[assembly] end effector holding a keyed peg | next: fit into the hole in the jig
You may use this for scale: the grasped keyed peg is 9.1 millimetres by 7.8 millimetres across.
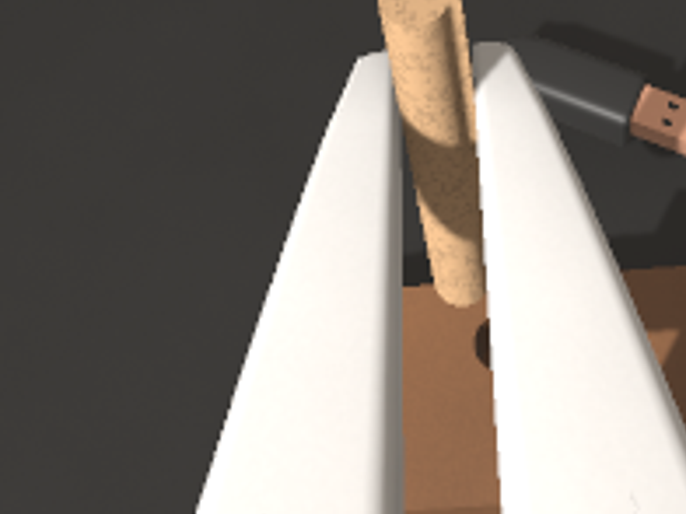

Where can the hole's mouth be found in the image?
(501, 343)
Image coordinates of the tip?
(462, 278)
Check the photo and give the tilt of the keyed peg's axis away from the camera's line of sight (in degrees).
29 deg
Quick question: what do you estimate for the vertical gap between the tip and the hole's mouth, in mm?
34.3 mm
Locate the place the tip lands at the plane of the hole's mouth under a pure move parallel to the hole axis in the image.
(481, 368)
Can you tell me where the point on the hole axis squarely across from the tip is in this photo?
(485, 250)
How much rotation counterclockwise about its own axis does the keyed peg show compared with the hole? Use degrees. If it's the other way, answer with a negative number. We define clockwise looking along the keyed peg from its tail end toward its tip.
0
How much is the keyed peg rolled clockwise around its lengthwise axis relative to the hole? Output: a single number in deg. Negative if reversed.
0
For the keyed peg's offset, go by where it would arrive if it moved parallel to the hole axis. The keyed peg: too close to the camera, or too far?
Too close
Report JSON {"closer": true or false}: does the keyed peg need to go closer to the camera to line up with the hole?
{"closer": false}
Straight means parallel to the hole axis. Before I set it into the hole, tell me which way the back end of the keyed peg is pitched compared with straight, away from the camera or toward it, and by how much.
Away from the camera by 7°
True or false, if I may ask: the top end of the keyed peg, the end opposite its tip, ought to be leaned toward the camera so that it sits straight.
True
